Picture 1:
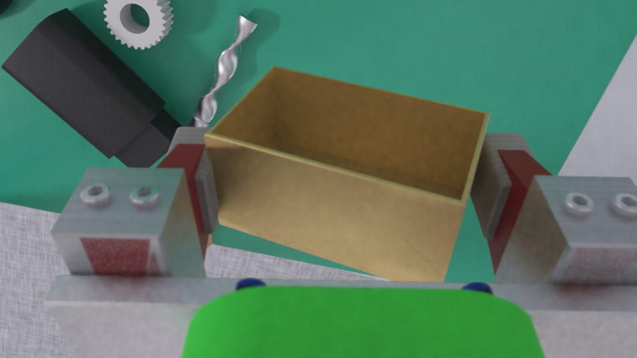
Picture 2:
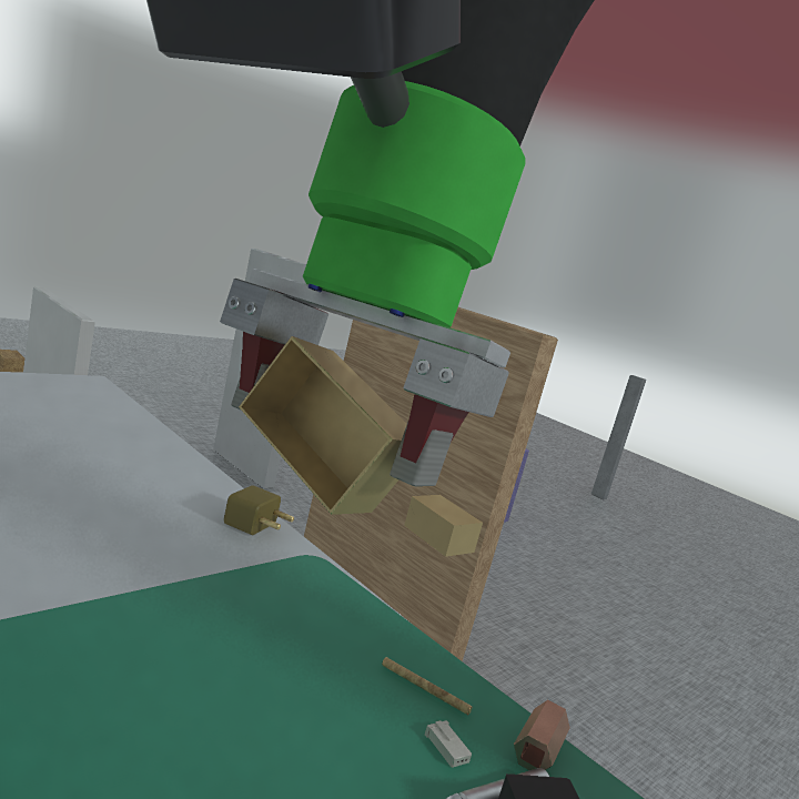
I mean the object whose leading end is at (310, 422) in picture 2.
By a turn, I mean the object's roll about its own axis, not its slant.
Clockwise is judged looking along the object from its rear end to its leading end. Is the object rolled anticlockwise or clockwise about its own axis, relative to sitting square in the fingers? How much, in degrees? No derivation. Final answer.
anticlockwise, 22°
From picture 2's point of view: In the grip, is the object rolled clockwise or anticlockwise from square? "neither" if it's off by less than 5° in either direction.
clockwise
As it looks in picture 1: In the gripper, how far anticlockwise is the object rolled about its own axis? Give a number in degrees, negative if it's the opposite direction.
-22
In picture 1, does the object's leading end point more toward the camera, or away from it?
toward
